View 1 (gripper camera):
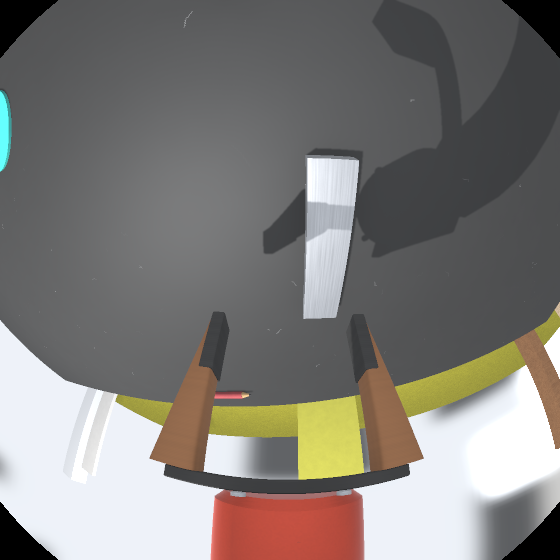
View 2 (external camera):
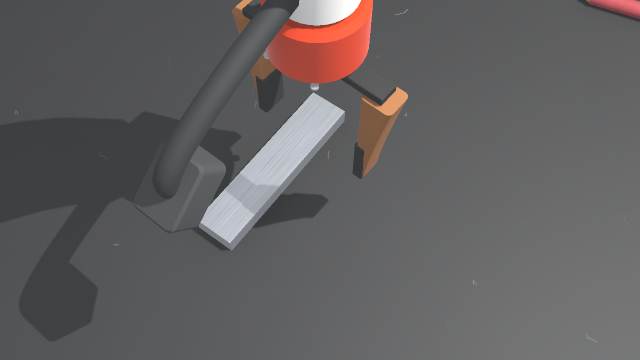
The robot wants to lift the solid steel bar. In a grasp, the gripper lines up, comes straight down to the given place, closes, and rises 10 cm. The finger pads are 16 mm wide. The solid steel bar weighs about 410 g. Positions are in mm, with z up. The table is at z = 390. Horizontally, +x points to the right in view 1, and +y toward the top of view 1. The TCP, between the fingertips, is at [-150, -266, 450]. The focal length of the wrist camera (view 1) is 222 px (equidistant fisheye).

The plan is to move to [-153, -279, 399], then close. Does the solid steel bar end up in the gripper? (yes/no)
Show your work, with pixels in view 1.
Open fingertips: [239, 282] and [330, 284]
Their height above the table: 9 mm
Way in: a finger hits the solid steel bar at [330, 295].
Answer: no

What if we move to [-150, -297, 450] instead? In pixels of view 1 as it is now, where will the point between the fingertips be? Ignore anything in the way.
[287, 350]

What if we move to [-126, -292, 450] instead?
[323, 347]

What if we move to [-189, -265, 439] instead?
[227, 308]

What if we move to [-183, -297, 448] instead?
[240, 348]

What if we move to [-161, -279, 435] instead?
[272, 318]

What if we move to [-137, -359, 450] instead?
[299, 384]

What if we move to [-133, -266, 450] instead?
[318, 323]
